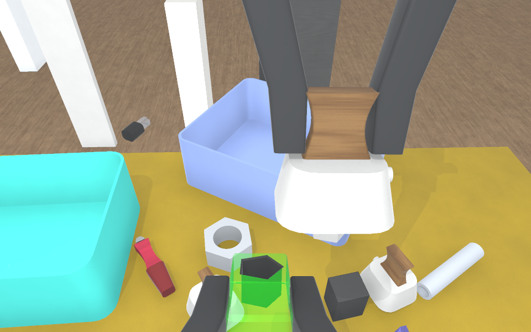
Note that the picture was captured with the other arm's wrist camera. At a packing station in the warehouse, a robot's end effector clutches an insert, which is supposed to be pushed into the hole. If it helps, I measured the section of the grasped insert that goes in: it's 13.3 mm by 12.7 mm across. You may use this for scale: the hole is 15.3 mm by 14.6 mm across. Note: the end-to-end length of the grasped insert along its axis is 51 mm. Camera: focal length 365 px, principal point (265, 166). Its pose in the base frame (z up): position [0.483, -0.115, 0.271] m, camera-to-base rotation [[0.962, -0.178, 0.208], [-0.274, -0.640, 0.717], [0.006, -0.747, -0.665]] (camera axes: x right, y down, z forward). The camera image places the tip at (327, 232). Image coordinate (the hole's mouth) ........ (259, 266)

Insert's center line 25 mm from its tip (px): (333, 168)
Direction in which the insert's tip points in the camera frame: [-0.01, 0.91, 0.42]
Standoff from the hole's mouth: 13.5 mm
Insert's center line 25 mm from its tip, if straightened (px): (331, 164)
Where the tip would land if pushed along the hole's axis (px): (325, 265)
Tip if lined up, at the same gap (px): (260, 232)
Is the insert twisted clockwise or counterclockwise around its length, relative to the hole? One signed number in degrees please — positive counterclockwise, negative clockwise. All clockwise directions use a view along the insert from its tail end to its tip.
0
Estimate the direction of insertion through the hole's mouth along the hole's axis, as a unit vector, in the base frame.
[-0.13, -0.42, -0.90]
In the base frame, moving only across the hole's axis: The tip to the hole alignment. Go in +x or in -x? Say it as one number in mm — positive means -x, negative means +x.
23.3
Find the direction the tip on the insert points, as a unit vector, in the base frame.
[-0.08, -0.28, -0.96]
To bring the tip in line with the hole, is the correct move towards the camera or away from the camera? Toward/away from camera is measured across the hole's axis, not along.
Towards
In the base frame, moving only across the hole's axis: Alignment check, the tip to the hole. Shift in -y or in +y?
+y
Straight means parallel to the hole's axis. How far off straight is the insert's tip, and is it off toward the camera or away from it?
9°, away from the camera
